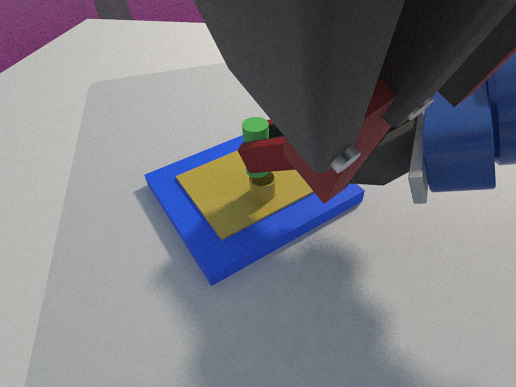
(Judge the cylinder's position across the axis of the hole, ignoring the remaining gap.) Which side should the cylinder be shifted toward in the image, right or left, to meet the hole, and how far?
Right, 3.5 mm
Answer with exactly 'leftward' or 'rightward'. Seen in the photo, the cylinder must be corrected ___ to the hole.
rightward
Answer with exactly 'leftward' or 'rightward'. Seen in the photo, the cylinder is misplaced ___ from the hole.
leftward
